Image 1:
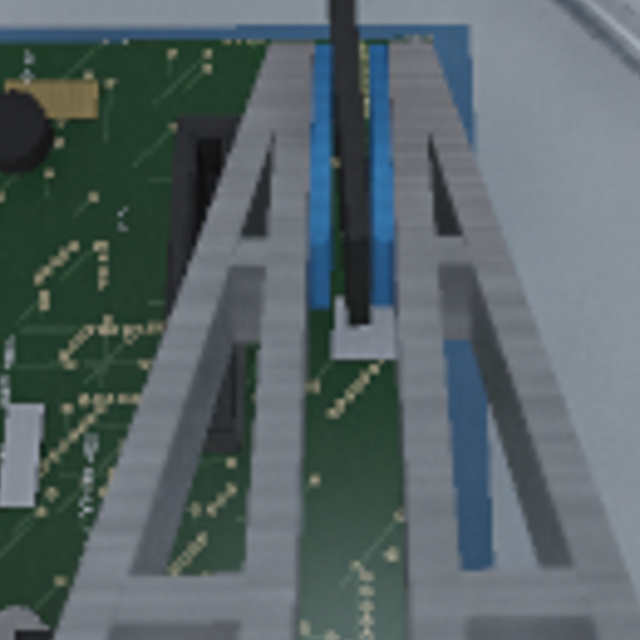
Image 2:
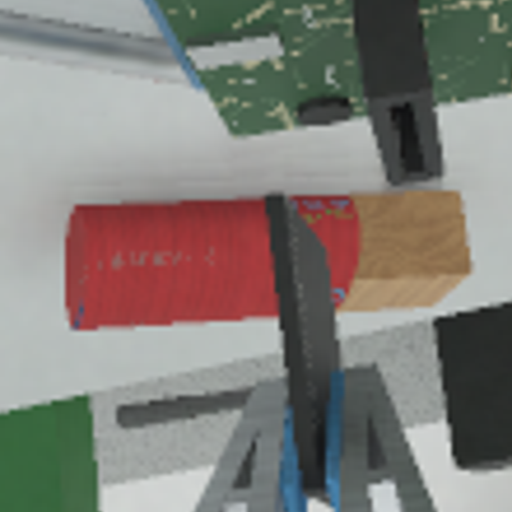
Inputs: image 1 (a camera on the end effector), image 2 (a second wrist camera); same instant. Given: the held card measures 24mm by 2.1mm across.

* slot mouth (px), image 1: (203, 265)
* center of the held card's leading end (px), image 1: (349, 190)
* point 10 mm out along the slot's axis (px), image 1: (194, 240)
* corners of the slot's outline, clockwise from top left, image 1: (196, 136), (221, 136), (210, 405), (183, 406)
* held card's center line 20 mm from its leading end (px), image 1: (349, 127)
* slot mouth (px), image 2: (408, 144)
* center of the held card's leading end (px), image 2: (297, 222)
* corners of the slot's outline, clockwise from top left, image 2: (388, 108), (411, 104), (426, 176), (406, 179)
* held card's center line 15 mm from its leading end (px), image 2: (313, 351)
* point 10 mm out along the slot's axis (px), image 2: (421, 231)
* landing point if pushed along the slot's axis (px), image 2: (291, 178)
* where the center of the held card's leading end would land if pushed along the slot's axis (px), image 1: (349, 205)
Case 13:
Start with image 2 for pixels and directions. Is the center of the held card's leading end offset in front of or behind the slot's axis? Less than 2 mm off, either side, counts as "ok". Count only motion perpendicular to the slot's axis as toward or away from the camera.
behind
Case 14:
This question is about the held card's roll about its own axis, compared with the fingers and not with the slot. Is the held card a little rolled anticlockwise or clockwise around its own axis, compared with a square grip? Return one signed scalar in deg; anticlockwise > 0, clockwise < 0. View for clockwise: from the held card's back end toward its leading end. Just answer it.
4
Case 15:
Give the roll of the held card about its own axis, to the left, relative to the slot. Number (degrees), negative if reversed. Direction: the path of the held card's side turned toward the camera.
4
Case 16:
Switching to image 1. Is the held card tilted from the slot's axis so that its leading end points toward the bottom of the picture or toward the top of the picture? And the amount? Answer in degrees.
0°
